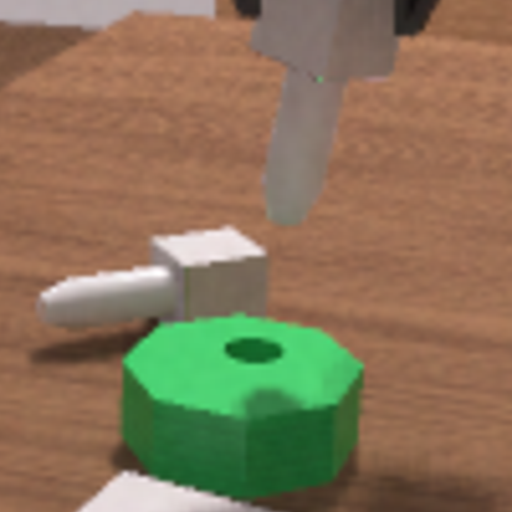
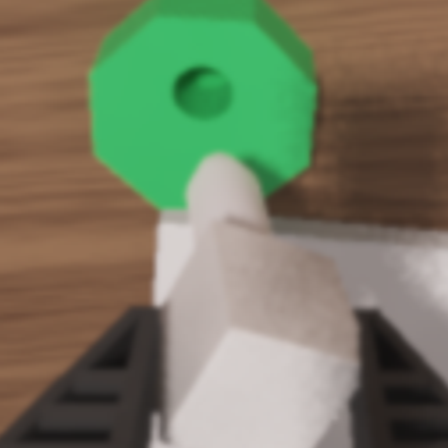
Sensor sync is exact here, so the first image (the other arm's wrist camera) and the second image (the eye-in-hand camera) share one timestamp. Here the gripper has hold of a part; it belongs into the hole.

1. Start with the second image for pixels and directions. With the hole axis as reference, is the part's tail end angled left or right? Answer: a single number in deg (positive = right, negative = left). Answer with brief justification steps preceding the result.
Tip at (218, 170)
50 mm back along its center line: (254, 346)
If it were straight, that would be at (200, 351)
The difference has a component of 52.9 px right
At about 6.69 px/mm, that's 52.9 / 6.69 = 7.9 mm
Its tail end leans asin(7.9 / 50) = 9° that way, so its tip points left
Answer: 9

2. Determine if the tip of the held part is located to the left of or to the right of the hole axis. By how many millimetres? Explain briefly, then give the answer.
Tip at (218, 170), hole at (202, 93)
Gap along the axis ≈ 32.8 mm
Pushed straight in, it lands at (226, 92)
Its miss has a component of 23.5 px right
Scale that way ≈ 4.42 px/mm
Offset = 23.5 / 4.42 = 5.3 mm
Answer: Right, 5.3 mm
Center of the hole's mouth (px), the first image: (253, 350)
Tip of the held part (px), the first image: (284, 219)
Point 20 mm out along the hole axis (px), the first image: (257, 269)
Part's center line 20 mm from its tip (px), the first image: (303, 134)
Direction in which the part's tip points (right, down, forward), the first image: [-0.22, 0.90, 0.38]
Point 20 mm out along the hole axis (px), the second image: (196, 138)
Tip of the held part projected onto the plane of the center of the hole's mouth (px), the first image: (276, 353)
